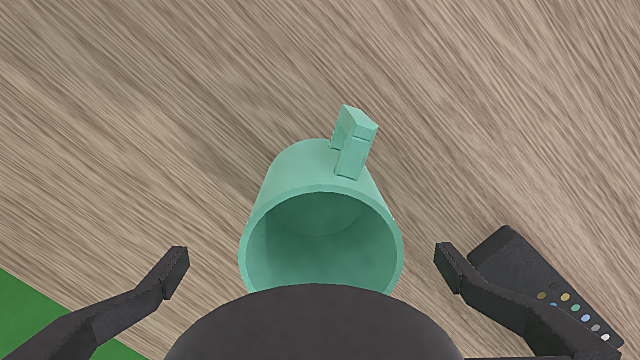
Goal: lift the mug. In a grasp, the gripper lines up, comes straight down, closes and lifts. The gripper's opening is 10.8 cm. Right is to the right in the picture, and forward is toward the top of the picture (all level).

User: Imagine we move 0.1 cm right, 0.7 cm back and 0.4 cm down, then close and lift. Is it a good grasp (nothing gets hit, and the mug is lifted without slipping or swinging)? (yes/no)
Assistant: no

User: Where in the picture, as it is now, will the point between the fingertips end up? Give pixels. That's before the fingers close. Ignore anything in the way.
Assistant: (315, 261)

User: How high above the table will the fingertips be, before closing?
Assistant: 9.5 cm

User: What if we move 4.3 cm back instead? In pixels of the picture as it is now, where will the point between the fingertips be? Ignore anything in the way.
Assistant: (313, 330)

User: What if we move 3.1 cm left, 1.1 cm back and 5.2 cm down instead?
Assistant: (260, 221)

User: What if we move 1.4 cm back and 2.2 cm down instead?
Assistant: (312, 253)

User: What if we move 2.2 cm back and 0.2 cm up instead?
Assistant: (312, 298)
